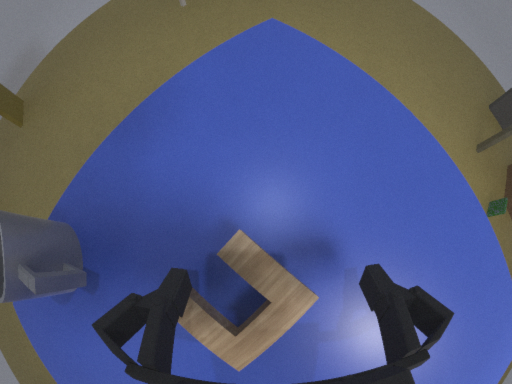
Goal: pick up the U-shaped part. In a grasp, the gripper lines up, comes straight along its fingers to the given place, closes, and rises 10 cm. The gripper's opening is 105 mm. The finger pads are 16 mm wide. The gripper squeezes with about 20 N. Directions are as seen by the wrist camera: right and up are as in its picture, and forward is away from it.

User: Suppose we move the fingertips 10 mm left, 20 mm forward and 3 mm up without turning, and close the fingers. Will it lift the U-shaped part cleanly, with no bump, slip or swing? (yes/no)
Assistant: yes

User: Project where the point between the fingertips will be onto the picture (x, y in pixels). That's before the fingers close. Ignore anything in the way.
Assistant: [261, 265]

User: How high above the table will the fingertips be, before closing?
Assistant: 8 mm

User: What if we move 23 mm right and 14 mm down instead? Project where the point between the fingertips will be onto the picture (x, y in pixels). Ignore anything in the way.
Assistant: [314, 300]

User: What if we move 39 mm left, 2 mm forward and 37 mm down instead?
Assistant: [215, 328]

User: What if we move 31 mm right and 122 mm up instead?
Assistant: [325, 78]

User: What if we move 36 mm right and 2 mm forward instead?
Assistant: [336, 276]

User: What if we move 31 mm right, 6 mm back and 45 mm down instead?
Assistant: [324, 341]
